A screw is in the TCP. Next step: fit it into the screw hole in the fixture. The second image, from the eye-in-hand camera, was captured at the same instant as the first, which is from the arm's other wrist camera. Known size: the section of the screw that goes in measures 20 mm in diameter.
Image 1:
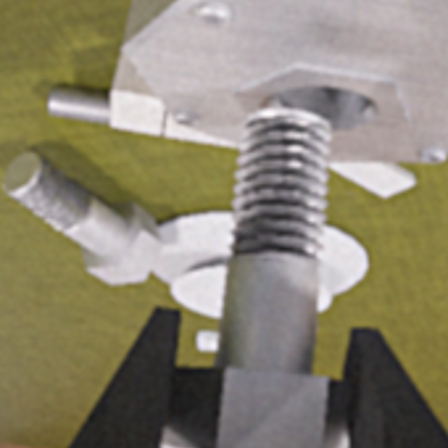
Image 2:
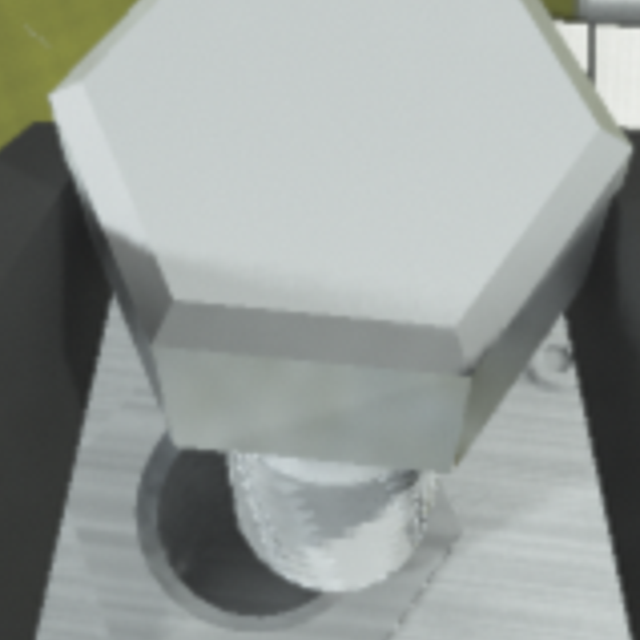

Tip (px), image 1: (287, 125)
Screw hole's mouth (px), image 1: (322, 109)
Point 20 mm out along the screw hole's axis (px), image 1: (317, 194)
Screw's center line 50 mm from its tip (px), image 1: (265, 351)
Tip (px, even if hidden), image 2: (334, 493)
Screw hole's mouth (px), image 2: (258, 504)
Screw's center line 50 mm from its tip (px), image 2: (336, 274)
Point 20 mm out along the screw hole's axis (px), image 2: (250, 436)
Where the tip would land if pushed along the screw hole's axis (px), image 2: (334, 508)
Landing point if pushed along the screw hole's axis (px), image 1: (288, 105)
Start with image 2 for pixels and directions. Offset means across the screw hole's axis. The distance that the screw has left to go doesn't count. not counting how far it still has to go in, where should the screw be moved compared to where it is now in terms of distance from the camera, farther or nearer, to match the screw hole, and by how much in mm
farther, 1 mm
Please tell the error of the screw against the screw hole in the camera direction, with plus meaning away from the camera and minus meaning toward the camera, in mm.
-1 mm
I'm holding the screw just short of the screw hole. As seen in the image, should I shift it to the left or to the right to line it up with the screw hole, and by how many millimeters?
To the left, 8 mm
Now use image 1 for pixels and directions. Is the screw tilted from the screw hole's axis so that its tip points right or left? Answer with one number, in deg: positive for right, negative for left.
0
